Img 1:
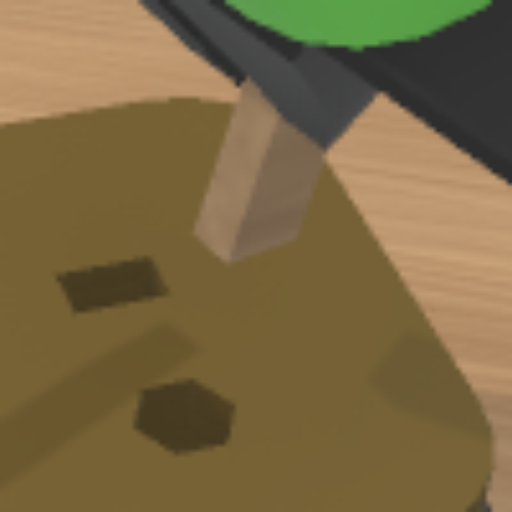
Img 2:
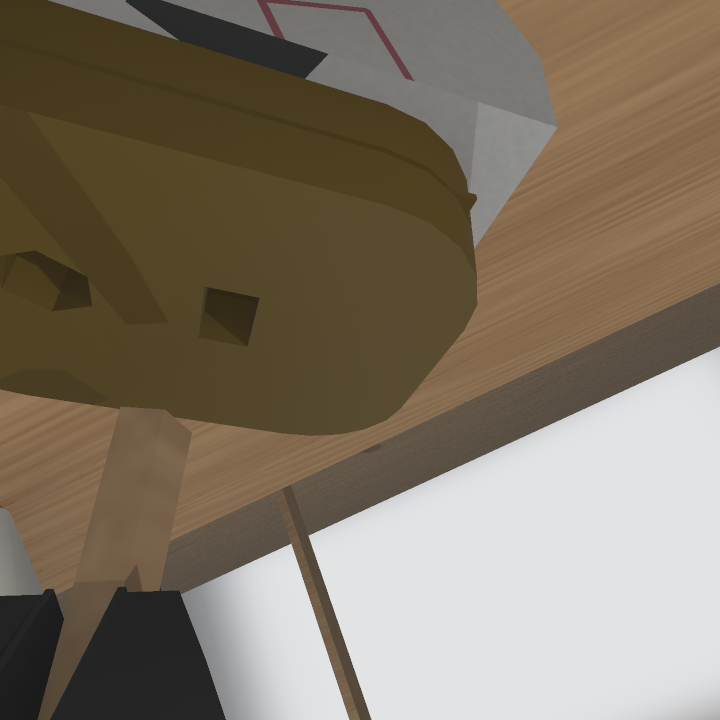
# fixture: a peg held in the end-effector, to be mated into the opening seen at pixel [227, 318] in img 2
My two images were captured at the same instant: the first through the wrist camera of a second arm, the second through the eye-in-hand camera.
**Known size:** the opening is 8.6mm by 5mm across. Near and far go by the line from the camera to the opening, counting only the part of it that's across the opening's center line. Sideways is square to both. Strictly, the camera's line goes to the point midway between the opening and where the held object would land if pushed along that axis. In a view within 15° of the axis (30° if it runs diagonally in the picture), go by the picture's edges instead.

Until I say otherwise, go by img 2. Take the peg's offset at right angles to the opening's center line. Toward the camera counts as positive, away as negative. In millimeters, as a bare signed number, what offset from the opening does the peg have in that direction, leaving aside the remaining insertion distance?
-9.4
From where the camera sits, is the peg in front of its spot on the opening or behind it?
behind
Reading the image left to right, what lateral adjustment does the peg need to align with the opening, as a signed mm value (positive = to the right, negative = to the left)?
+4.3 mm
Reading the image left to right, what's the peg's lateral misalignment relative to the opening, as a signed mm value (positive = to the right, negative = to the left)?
-4.3 mm
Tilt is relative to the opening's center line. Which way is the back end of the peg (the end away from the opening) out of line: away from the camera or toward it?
Away from the camera
